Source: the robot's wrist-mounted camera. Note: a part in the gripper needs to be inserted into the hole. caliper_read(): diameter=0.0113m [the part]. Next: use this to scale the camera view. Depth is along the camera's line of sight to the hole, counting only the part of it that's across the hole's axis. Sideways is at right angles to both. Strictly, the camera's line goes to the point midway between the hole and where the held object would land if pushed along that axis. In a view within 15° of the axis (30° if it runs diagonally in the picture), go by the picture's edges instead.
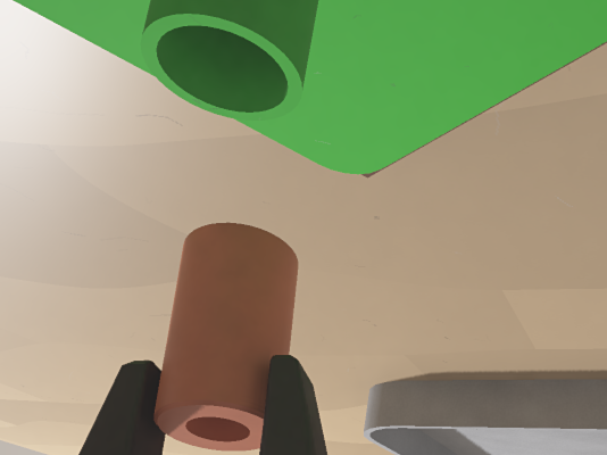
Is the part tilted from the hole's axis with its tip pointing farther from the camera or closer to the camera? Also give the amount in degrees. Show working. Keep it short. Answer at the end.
Tip at [241, 258]
10 mm back along its center line: [229, 344]
If it were straight, that would be at [224, 351]
The difference has a component of 5.8 px closer to the camera
At about 3.0 px/mm, that's 5.8 / 3.0 = 1.9 mm
Its tail end leans asin(1.9 / 10) = 11° that way, so its tip points farther from the camera
=> farther, 11°
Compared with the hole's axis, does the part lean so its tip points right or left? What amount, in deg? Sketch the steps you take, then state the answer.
Tip at [241, 258]
10 mm back along its center line: [229, 344]
If it were straight, that would be at [224, 351]
The difference has a component of 3.7 px right
At about 10.79 px/mm, that's 3.7 / 10.79 = 0.3 mm
Its tail end leans asin(0.3 / 10) = 2° that way, so its tip points left
=> left, 2°
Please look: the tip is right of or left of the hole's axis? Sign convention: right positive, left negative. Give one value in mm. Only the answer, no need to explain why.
4.9
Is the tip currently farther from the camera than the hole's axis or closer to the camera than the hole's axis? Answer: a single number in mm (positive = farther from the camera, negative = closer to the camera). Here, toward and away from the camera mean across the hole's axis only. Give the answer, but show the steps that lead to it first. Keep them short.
Tip at [241, 258], hole at [223, 72]
Gap along the axis ≈ 13.8 mm
Pushed straight in, it lands at [264, 137]
Its miss has a component of 50.0 px farther from the camera
Scale that way ≈ 5.69 px/mm
Offset = 50.0 / 5.69 = 8.8 mm
=> 8.8
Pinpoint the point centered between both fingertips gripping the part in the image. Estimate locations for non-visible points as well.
[220, 369]
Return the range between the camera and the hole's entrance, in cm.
8.5 cm
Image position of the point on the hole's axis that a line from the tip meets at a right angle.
[195, 206]
